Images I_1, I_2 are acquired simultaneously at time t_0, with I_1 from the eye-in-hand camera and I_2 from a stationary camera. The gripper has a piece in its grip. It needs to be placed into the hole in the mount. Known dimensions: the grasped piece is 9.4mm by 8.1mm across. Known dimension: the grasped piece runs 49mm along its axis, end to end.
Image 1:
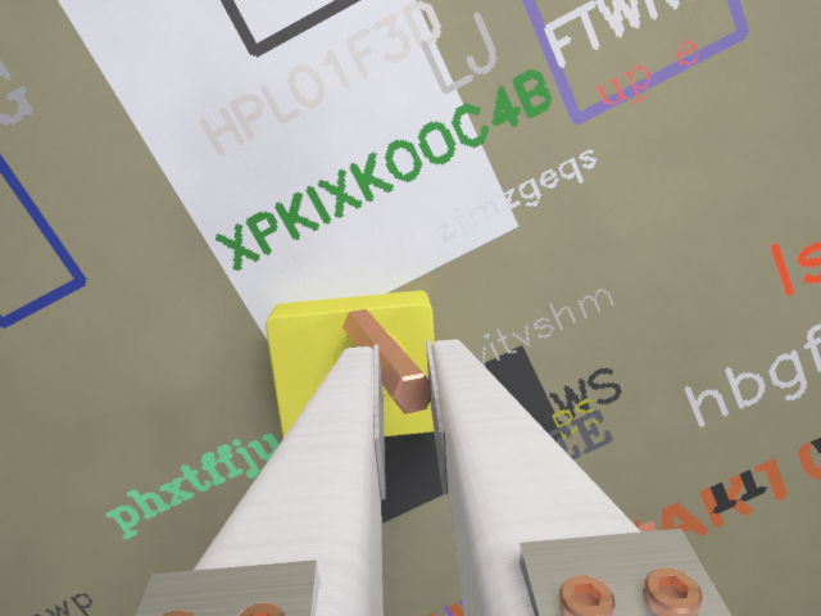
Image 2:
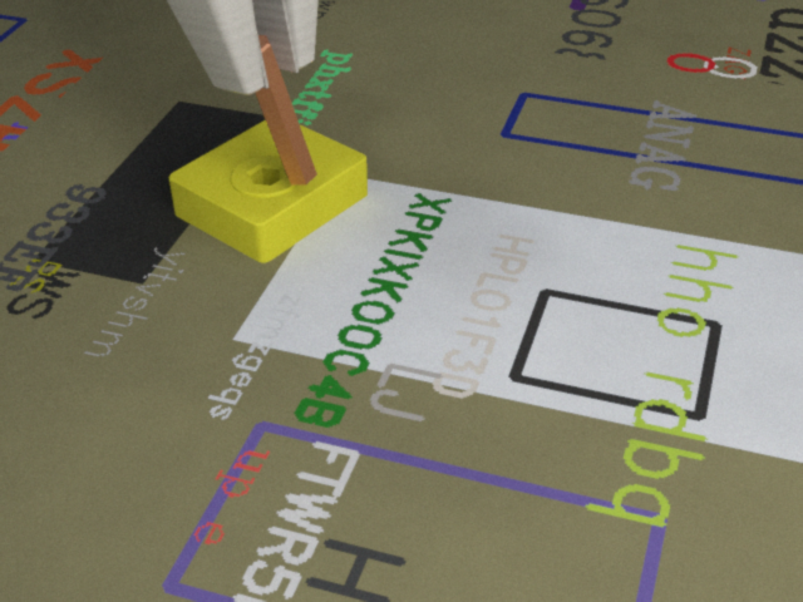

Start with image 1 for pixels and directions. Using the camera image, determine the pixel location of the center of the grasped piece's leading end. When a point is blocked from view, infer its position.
(358, 323)
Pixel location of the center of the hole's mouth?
(370, 364)
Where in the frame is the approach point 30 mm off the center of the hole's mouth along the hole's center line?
(369, 410)
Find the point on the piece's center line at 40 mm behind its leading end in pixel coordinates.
(401, 378)
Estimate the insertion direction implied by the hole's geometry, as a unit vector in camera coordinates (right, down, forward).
[-0.05, -0.28, 0.96]
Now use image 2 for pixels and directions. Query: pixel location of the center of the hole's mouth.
(265, 174)
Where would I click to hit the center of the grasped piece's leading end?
(302, 176)
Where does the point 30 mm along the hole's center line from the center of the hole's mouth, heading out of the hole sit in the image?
(256, 85)
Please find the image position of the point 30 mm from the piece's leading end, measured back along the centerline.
(273, 98)
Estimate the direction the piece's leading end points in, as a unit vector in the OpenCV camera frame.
[0.20, 0.62, 0.76]
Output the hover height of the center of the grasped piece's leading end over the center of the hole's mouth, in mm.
4.1 mm
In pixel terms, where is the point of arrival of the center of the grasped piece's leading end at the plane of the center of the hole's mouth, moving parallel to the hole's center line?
(303, 187)
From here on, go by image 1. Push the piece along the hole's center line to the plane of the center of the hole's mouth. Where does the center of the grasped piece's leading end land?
(358, 319)
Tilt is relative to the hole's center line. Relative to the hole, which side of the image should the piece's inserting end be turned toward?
Right
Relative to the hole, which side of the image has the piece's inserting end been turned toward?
Left
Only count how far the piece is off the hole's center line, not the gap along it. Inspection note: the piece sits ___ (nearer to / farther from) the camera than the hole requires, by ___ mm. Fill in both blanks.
Nearer to, 13.2 mm
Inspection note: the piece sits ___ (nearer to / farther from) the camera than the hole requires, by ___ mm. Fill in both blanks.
Nearer to, 13.2 mm
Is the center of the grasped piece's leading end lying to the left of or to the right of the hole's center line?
left
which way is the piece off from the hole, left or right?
left
